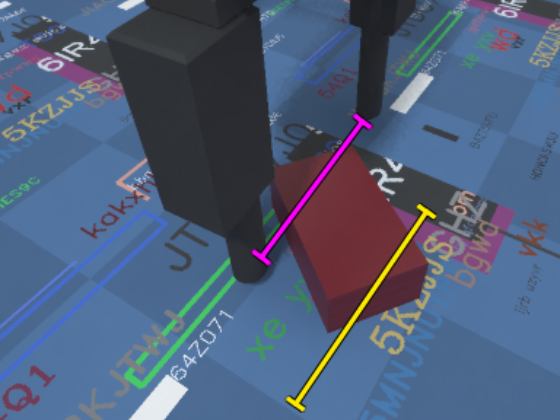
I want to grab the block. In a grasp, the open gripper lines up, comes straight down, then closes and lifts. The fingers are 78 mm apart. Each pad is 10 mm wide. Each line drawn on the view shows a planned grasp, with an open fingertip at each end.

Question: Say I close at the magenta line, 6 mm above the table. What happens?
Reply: It slips out as the fingers close.
